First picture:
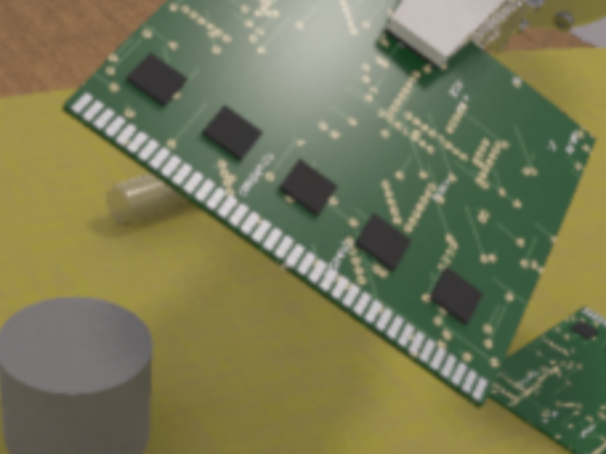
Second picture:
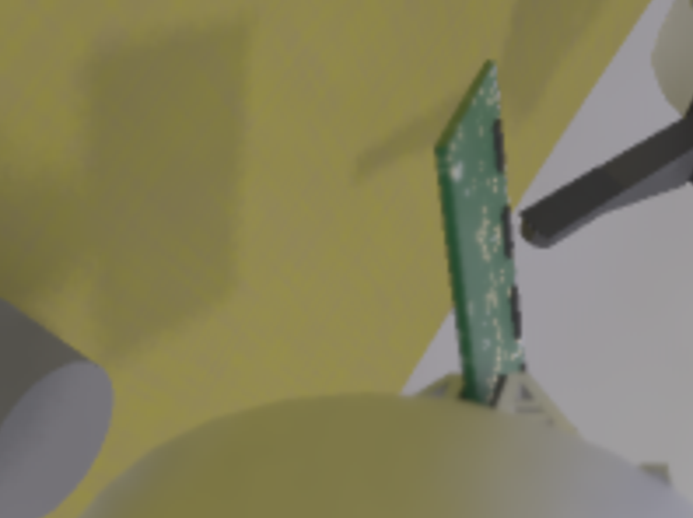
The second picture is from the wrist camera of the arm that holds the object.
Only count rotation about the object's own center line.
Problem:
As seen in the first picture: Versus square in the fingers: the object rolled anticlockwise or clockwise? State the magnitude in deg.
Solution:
4° clockwise
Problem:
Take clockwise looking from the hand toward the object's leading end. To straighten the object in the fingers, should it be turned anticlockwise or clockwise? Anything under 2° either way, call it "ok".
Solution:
Clockwise
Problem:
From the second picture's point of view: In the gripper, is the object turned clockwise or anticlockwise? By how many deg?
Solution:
4° anticlockwise
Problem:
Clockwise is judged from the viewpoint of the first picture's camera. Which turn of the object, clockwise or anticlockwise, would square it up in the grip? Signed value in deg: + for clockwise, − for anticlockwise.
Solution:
-4
